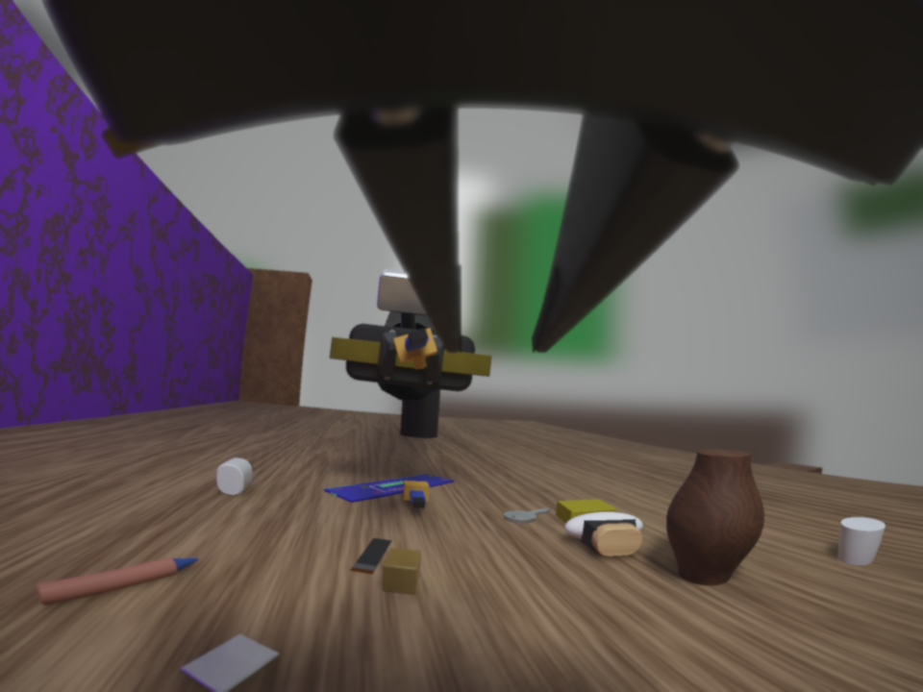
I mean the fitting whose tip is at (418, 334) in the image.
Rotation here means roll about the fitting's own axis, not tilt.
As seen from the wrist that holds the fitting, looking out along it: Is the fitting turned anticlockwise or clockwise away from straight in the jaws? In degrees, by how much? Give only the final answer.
Clockwise, 23°
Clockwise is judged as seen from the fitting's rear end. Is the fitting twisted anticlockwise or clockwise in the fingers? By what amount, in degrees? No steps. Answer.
Clockwise, 23°
